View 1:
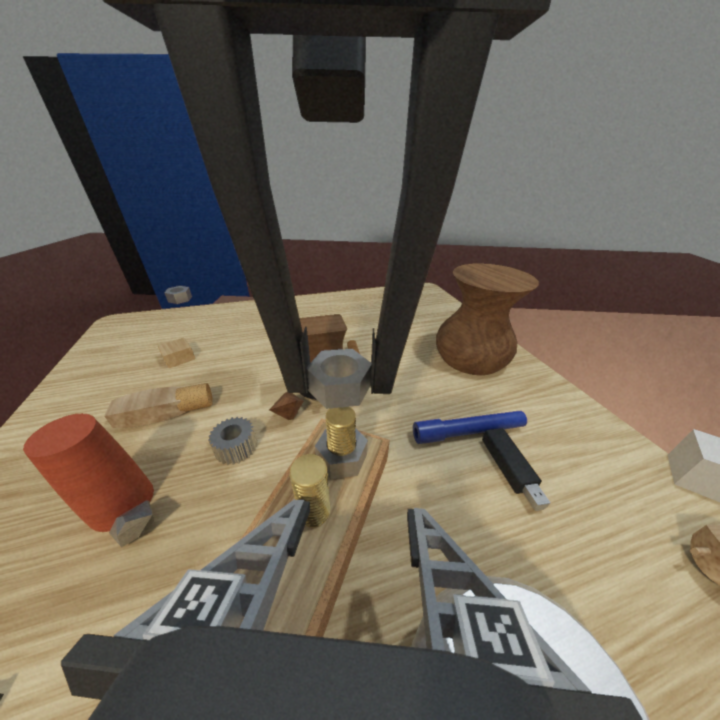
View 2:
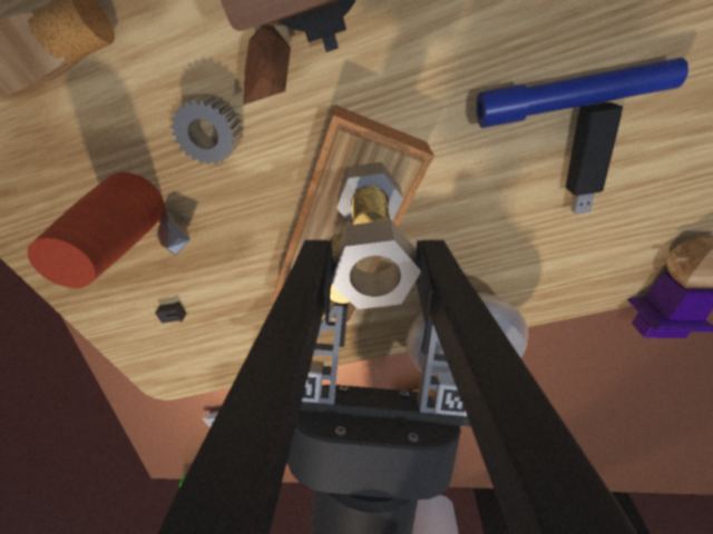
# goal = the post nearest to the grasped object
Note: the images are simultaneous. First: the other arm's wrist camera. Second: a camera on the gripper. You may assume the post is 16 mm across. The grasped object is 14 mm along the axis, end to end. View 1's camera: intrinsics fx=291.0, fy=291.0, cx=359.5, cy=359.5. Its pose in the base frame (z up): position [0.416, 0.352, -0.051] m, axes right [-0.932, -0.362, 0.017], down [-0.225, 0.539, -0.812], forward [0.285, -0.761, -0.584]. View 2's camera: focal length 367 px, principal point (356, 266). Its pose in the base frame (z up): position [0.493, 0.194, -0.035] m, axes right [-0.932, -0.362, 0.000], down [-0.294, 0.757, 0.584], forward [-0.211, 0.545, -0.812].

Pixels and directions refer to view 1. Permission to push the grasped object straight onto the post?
Yes. It's lined up and straight, so slide it straight on.
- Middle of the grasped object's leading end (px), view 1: (340, 388)
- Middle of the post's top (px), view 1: (340, 414)
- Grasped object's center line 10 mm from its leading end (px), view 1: (339, 371)
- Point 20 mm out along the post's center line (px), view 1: (339, 384)
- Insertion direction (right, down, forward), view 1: [-0.02, 0.81, 0.58]
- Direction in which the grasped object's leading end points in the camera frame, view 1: [-0.02, 0.81, 0.58]
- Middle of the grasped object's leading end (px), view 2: (373, 253)
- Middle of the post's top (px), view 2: (371, 228)
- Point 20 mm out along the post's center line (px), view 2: (373, 257)
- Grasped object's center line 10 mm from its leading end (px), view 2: (374, 270)
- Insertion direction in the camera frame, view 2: [0.00, -0.58, 0.81]
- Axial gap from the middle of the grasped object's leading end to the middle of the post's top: 17.7 mm
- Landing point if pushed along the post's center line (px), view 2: (371, 228)
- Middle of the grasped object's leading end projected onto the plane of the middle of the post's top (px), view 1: (341, 414)

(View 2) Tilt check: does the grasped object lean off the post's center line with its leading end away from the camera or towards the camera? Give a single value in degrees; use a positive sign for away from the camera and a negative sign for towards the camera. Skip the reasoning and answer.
0
